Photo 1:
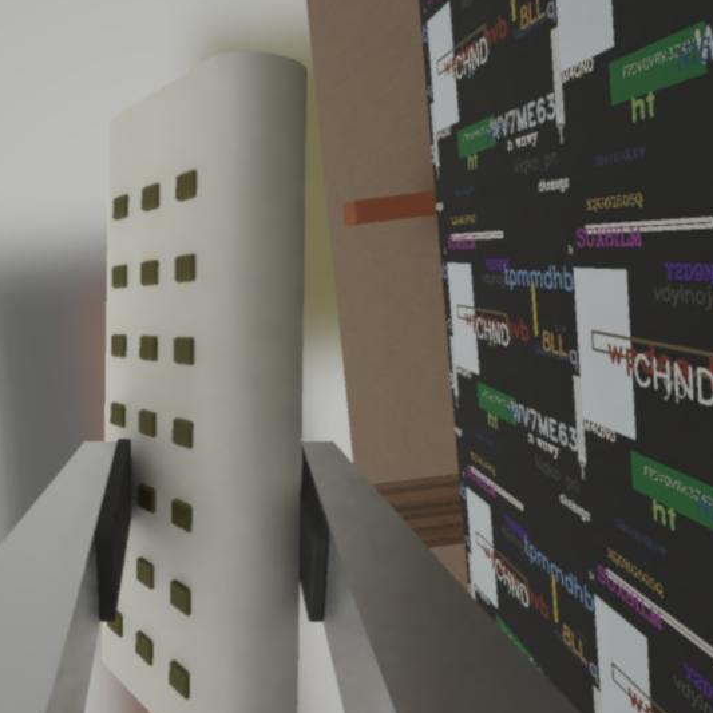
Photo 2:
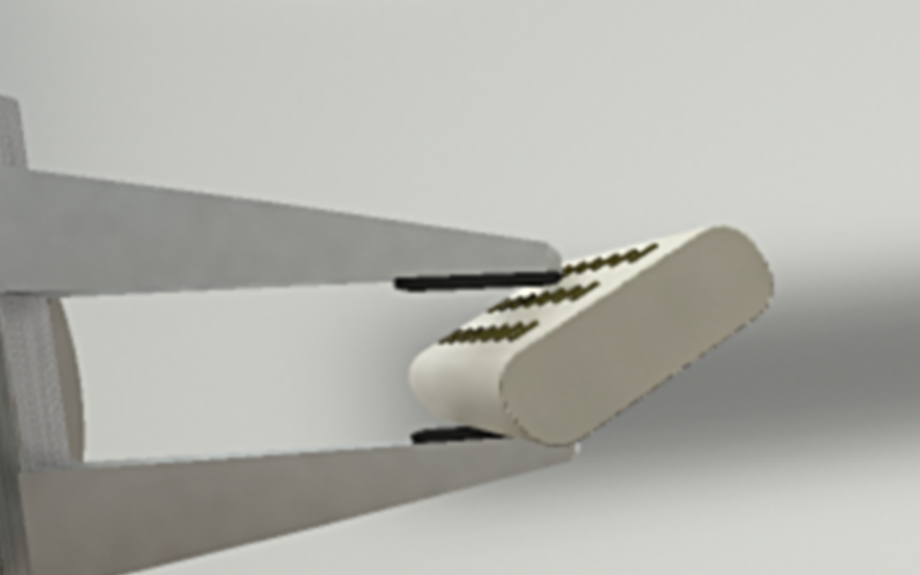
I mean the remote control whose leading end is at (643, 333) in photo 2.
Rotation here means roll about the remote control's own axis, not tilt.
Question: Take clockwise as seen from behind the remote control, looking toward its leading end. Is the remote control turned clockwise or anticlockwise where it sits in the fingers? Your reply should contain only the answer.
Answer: clockwise
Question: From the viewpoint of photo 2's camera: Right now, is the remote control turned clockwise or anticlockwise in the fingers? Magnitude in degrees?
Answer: 30° anticlockwise
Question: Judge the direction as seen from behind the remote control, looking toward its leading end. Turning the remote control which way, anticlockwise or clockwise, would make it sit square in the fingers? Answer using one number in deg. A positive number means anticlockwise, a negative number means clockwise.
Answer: +30
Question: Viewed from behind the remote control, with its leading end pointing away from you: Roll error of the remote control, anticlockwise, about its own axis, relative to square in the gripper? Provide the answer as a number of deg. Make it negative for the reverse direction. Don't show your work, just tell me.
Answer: -30
